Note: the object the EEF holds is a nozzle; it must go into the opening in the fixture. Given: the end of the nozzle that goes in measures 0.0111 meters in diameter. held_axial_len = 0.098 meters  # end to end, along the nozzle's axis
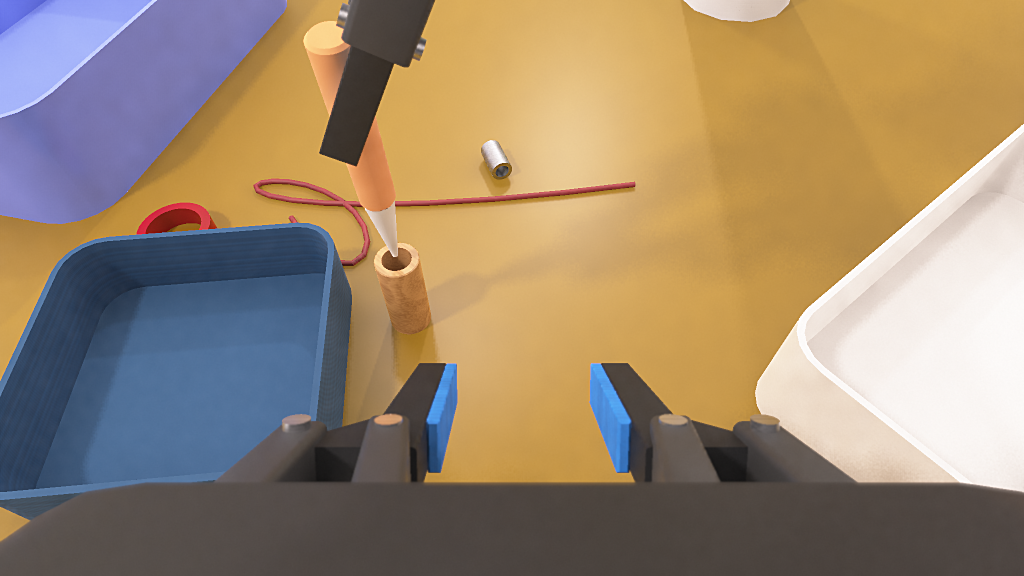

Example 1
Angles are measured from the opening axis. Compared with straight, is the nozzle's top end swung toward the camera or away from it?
The top end is swung toward the camera.
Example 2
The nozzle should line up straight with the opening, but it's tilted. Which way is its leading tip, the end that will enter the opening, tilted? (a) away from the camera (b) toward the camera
a
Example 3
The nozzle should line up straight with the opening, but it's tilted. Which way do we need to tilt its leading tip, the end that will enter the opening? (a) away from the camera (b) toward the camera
b
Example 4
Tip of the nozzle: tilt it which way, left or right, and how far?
2° to the left
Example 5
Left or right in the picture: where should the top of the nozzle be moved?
Right
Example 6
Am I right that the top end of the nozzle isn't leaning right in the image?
Yes
